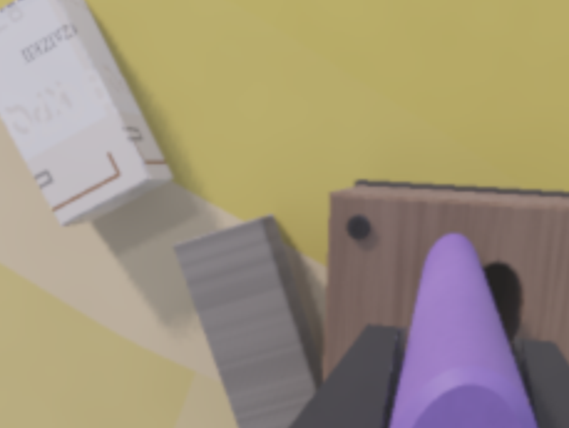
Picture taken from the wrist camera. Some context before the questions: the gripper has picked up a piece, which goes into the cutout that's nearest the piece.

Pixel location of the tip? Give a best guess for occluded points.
[450, 279]
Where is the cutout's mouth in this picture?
[493, 309]
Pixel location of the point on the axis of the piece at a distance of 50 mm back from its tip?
[453, 335]
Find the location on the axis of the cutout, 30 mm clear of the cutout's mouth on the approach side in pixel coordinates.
[506, 344]
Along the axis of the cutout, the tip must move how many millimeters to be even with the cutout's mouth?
Hard to tell when looking along the axis: probably 0 to 9 mm. A side view would settle it.
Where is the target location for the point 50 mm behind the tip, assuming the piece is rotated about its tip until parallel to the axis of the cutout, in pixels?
[455, 335]
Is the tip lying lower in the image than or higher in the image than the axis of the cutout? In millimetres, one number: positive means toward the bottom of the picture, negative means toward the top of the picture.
-5
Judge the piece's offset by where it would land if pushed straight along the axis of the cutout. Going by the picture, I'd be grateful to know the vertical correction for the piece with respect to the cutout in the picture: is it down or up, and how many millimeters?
Down, 5 mm
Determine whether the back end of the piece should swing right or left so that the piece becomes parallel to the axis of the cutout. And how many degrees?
right, 0.3 degrees
